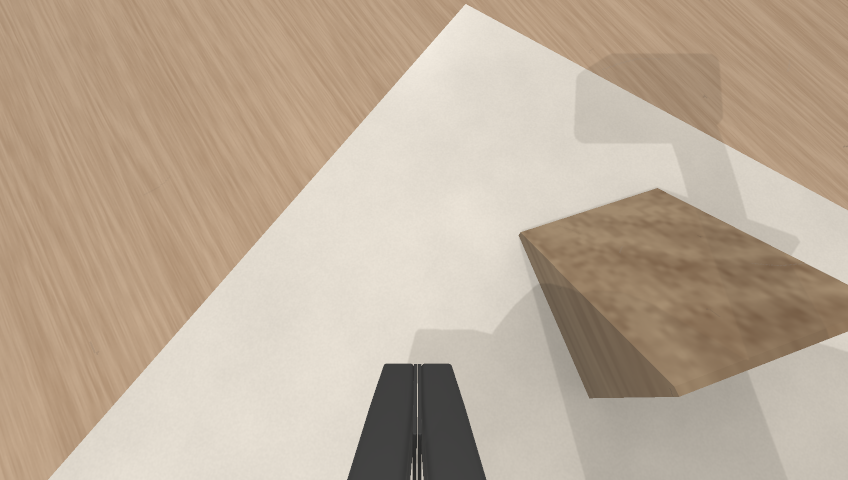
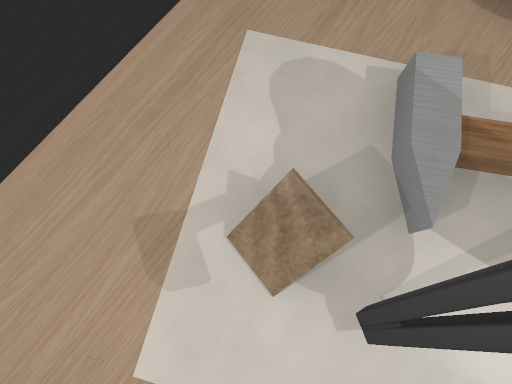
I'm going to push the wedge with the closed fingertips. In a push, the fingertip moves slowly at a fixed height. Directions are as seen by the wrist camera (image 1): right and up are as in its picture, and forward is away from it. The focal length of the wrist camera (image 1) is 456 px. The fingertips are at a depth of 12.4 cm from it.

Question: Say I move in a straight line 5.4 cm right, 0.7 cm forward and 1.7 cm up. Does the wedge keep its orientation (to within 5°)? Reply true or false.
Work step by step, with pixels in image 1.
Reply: The push goes from [417, 386] to [607, 317].
In image 1, it goes mostly right.
The center of mass is at [662, 299]. Projected to the push's height, it's at [656, 301].
The push's line passes through the center of mass.
Pushing right, through the center of mass, slides it with almost no turn.
Answer: true
